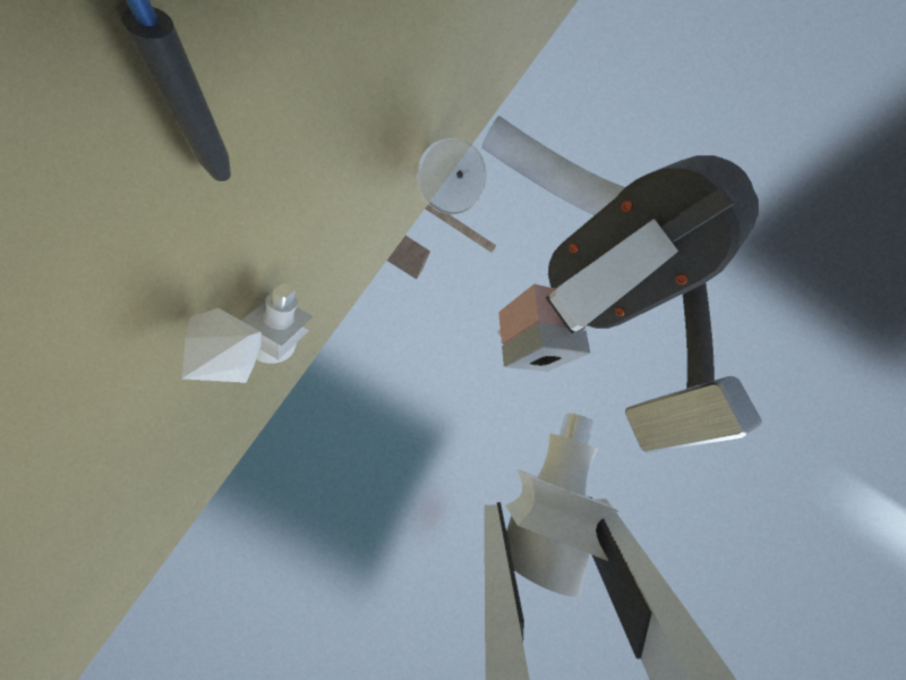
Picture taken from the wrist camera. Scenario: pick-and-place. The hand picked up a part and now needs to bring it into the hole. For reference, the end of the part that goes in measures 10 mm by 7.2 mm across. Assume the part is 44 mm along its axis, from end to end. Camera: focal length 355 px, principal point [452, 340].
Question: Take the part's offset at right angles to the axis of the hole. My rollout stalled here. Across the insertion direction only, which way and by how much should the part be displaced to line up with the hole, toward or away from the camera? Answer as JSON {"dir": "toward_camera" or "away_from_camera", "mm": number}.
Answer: {"dir": "away_from_camera", "mm": 9.5}

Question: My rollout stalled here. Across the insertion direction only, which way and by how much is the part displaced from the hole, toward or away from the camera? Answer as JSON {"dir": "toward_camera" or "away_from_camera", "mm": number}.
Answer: {"dir": "toward_camera", "mm": 9.5}

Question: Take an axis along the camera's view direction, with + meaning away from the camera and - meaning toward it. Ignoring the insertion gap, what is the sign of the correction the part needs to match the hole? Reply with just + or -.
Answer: +

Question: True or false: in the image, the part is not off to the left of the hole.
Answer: True

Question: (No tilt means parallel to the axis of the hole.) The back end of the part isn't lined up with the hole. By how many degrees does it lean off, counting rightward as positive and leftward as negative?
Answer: -23°

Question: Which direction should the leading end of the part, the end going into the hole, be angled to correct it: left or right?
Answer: left
